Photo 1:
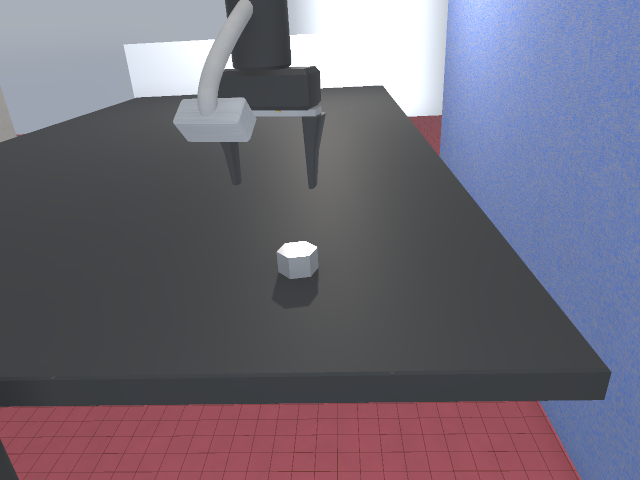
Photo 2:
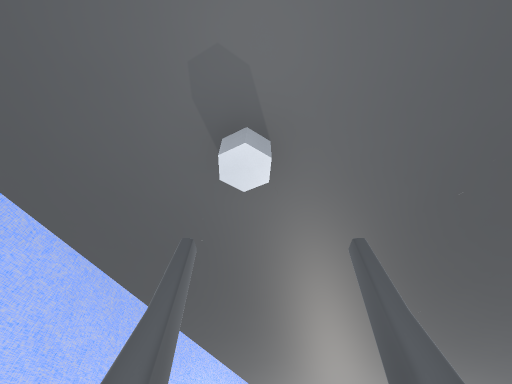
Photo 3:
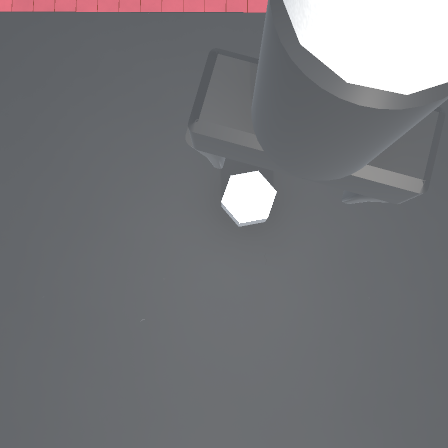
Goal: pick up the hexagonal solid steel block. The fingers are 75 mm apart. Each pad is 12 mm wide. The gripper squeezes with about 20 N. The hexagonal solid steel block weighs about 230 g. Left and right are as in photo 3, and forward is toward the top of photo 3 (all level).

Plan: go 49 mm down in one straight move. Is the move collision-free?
Yes
